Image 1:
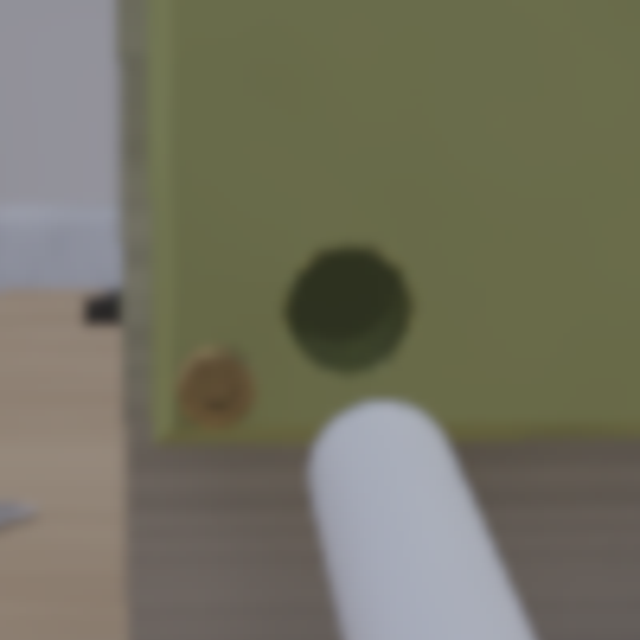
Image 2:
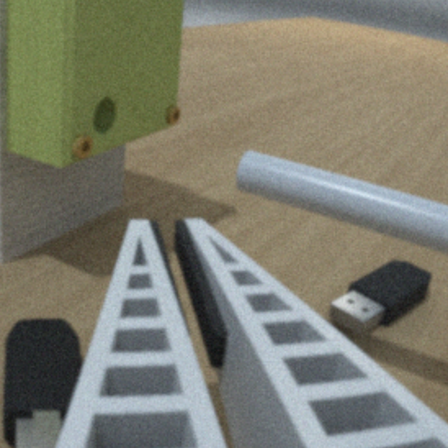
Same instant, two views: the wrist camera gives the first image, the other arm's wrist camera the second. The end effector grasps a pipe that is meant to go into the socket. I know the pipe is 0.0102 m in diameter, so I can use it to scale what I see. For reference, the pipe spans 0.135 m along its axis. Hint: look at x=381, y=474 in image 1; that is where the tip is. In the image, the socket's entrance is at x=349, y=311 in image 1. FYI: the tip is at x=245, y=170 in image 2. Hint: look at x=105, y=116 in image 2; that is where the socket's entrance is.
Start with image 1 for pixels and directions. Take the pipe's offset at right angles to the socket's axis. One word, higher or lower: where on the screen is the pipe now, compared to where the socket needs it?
lower
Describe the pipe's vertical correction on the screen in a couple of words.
Move it up
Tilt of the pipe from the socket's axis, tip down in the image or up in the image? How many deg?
0 deg
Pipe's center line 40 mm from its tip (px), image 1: x=426, y=613
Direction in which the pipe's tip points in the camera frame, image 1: [0.01, -0.33, 0.94]
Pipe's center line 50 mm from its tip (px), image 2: x=441, y=228
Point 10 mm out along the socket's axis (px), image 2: x=135, y=123
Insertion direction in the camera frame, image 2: [-0.77, -0.25, 0.59]
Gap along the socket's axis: 44 mm
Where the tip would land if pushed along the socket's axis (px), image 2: x=104, y=132
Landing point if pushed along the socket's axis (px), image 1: x=346, y=367
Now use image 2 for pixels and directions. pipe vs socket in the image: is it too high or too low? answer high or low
low
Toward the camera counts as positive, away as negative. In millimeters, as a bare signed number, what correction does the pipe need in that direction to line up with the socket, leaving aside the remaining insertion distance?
1
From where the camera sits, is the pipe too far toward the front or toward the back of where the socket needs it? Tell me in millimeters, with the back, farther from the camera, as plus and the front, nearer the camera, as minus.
+1 mm
